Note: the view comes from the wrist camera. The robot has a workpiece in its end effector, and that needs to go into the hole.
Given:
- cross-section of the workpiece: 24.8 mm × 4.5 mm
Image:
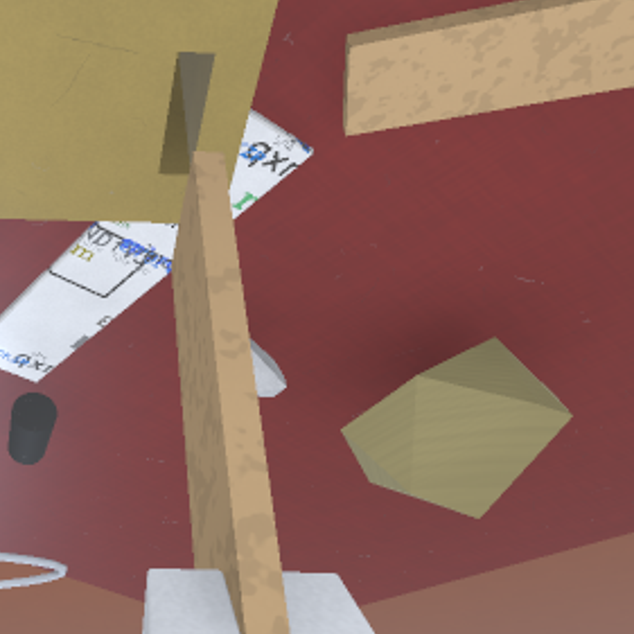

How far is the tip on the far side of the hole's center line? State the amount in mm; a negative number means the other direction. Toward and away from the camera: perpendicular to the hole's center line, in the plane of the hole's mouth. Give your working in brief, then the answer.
Tip at (195, 211), hole at (184, 118)
Gap along the axis ≈ 23.8 mm
Pushed straight in, it lands at (185, 114)
Its miss has a component of 3.4 px towards the camera
Scale that way ≈ 4.53 px/mm
Offset = 3.4 / 4.53 = 0.8 mm
Final answer: -0.8

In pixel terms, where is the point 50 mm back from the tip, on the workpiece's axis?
(224, 494)

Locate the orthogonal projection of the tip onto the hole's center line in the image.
(194, 214)

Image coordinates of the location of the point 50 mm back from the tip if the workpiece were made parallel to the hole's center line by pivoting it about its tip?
(224, 494)
